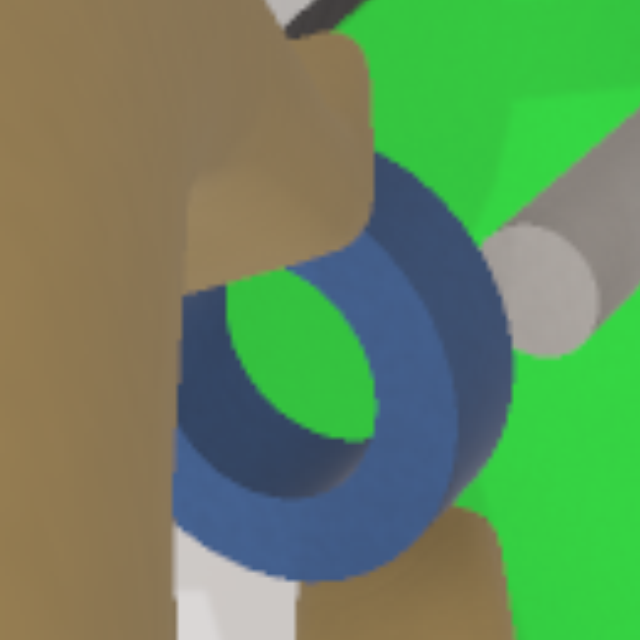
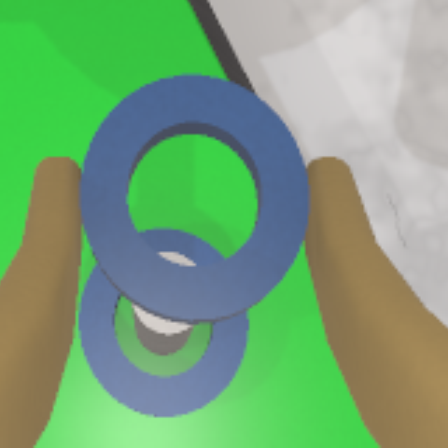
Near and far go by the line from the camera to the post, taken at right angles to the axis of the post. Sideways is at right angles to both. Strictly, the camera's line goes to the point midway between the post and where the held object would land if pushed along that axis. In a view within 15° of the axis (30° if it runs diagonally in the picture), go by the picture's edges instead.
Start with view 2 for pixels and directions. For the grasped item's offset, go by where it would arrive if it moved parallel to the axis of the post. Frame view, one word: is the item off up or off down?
up
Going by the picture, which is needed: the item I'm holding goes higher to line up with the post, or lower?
lower
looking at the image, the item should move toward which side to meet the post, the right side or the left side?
the left side
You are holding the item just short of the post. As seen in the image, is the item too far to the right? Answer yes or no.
Yes
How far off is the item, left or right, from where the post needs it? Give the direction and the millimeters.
2.3 mm right
